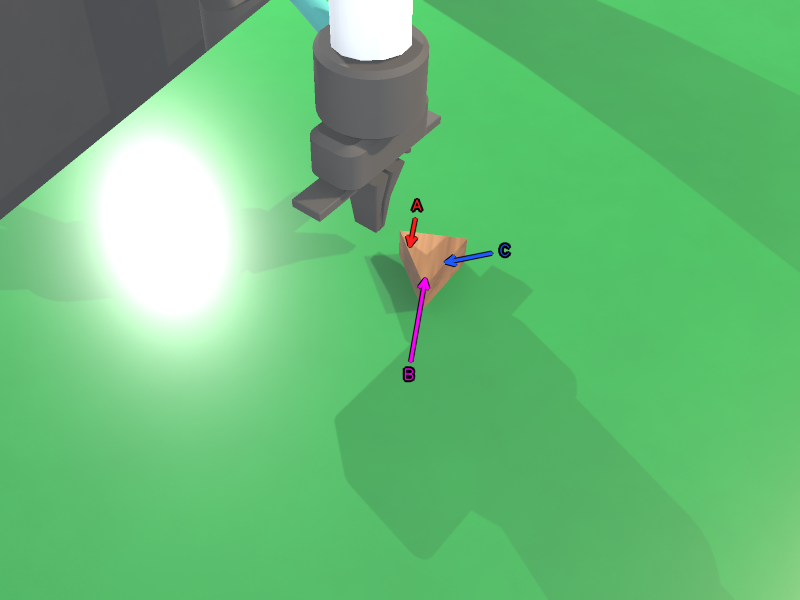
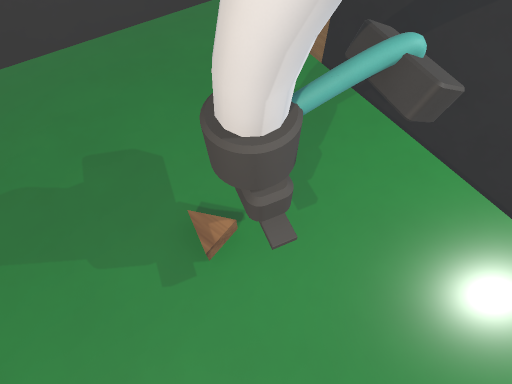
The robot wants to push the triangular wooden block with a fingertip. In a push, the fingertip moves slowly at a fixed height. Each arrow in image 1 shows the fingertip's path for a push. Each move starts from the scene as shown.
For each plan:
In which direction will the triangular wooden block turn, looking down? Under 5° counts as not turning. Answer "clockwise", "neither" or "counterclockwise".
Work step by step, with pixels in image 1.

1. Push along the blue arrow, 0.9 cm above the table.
Center of mass: [429, 263]
Path: [491, 253] to [446, 262]
Looking along the push, its line passes 0.1 cm left of the center of mass.
The fingertip meets that side 51° from head-on, so it slides along it, and the force ends up right of the center of mass.
That turns it counterclockwise.
Answer: counterclockwise

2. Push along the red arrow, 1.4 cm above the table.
Center of mass: [429, 263]
Path: [415, 219] to [410, 245]
Looking along the push, its line passes 1.3 cm right of the center of mass.
Pushing on the right turns it counterclockwise.
Answer: counterclockwise
